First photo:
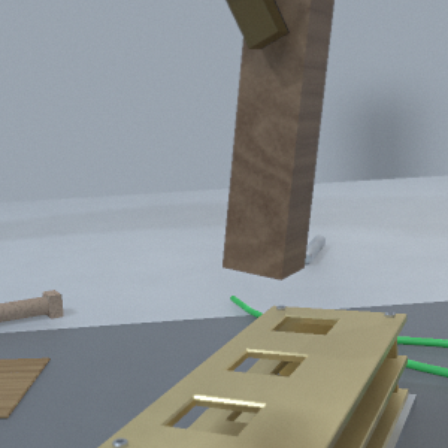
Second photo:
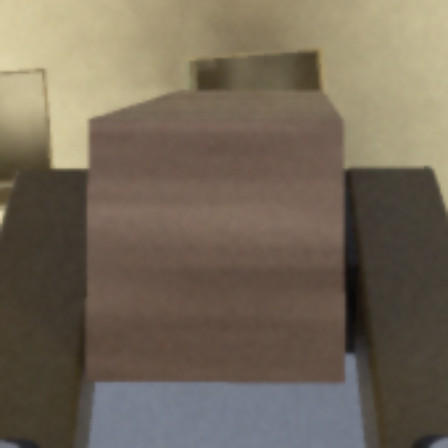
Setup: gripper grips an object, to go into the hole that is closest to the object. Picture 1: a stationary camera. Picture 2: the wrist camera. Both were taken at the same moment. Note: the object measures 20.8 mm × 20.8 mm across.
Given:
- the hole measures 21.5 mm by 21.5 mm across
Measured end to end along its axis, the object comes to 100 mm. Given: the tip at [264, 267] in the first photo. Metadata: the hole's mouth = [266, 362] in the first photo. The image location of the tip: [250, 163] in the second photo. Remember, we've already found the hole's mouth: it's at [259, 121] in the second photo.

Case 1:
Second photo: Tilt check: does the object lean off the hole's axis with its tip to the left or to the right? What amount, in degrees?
1° right
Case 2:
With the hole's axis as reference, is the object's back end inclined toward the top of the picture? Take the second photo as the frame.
yes
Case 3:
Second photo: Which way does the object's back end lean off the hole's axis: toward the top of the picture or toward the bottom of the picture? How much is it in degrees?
8° up
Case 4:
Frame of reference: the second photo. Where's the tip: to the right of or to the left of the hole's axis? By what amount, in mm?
1.3 mm left
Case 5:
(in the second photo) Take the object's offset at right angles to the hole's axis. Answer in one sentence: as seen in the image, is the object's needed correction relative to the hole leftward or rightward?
Its needed correction is rightward.
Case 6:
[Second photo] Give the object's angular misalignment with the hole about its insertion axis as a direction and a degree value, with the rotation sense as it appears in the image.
clockwise 4 deg
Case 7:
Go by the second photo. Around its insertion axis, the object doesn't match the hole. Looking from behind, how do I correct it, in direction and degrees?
Counter-clockwise by 4°
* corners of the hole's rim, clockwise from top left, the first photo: [225, 369], [247, 349], [306, 354], [287, 376]
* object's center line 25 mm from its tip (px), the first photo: [271, 193]
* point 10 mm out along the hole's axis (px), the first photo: [265, 333]
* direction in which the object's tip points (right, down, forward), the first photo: [-0.08, 0.98, 0.18]
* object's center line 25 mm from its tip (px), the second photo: [244, 177]
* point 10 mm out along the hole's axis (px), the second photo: [259, 133]
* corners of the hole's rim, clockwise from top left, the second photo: [188, 61], [319, 50], [330, 181], [199, 191]
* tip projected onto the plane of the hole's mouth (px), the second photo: [251, 121]
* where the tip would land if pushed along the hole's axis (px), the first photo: [268, 360]
